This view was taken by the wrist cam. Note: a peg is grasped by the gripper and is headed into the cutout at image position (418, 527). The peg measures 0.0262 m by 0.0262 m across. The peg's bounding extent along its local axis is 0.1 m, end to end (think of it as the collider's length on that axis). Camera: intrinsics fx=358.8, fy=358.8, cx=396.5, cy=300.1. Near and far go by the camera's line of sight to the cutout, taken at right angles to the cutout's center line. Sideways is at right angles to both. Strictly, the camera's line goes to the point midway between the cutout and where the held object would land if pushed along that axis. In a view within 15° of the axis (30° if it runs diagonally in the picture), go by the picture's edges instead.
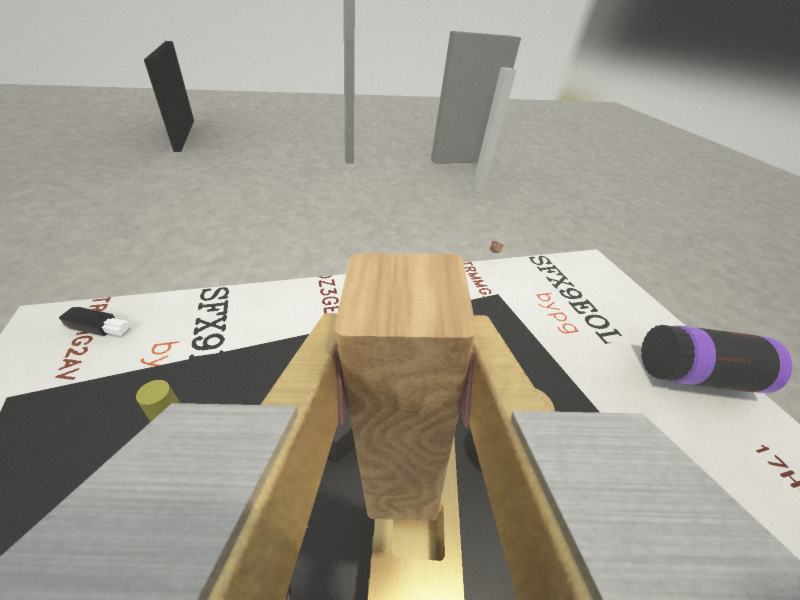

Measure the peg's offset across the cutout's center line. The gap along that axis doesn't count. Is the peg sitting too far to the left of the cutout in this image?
Yes

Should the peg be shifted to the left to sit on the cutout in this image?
No

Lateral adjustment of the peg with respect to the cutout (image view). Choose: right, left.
Right

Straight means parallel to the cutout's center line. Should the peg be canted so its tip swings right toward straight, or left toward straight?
Left

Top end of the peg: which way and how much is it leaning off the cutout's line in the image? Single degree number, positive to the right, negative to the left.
-5°

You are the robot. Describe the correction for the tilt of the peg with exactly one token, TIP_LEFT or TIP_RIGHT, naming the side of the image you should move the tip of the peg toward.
TIP_LEFT

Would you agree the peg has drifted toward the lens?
Yes

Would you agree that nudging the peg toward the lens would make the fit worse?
Yes

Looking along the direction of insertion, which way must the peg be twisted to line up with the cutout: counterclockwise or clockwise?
clockwise

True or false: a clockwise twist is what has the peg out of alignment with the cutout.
False
